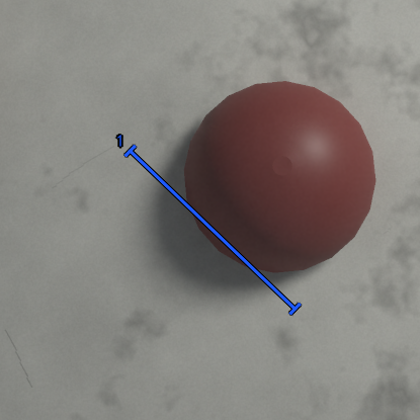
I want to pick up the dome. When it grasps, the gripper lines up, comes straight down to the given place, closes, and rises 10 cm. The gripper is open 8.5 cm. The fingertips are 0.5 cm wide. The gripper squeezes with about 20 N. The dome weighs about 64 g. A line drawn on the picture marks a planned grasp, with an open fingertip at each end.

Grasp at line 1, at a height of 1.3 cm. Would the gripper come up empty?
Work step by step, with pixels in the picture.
Open fingertips: (130, 150) and (294, 308)
Way in: clear.
The fingers overlap it by 0.8 cm from their tips.
They meet a corner or a slope.
That's too steep for friction to hold.
Answer: Yes.
